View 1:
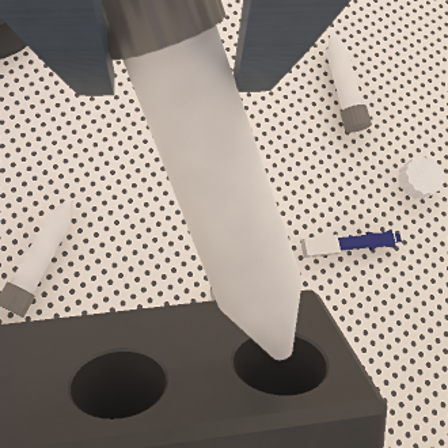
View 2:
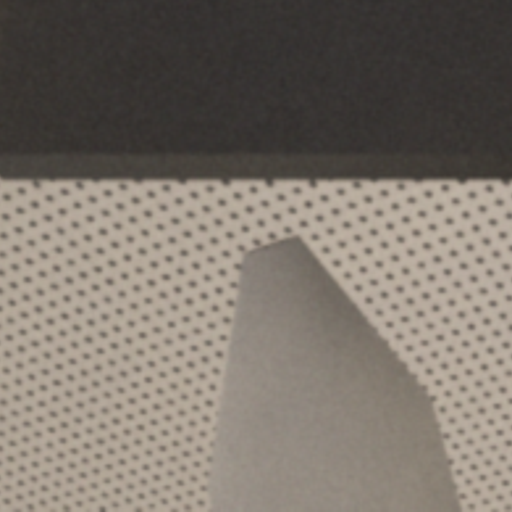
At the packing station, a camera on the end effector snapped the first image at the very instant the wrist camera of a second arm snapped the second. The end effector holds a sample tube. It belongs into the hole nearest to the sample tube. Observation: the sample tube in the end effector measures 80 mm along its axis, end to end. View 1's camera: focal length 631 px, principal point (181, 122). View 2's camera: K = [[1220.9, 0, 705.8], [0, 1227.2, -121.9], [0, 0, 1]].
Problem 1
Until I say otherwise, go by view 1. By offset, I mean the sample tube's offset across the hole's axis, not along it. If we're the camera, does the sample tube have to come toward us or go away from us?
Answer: away from us
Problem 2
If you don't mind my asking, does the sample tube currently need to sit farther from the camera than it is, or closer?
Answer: farther
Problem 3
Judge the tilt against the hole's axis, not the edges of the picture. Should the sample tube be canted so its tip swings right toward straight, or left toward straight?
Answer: Left
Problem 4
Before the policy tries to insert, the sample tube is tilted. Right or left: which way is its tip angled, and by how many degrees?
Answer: Right, 18 degrees
